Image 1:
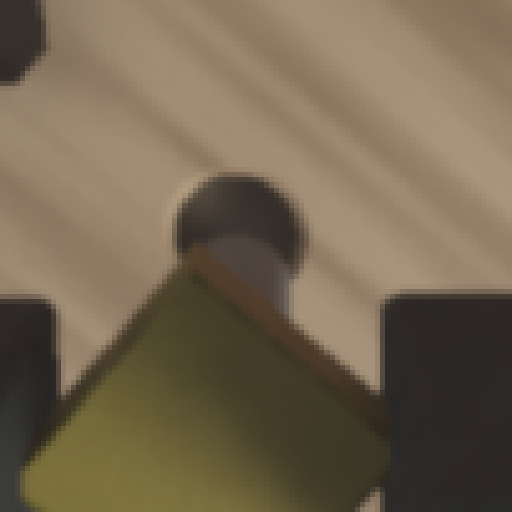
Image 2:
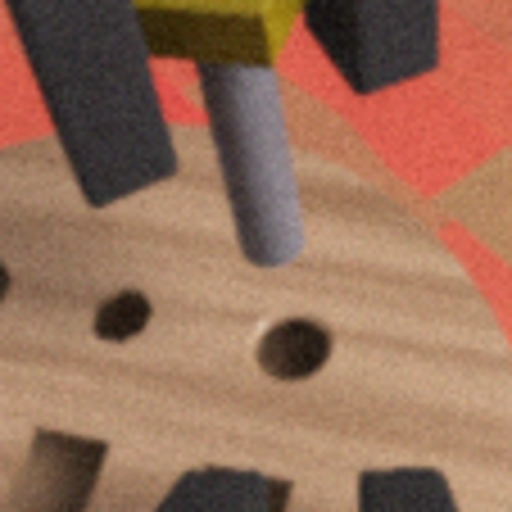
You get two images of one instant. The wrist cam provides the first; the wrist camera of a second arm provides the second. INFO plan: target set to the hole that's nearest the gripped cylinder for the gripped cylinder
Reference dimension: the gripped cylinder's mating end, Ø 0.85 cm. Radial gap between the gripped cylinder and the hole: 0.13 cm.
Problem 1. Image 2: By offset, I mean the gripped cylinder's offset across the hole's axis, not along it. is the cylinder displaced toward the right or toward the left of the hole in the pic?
toward the right
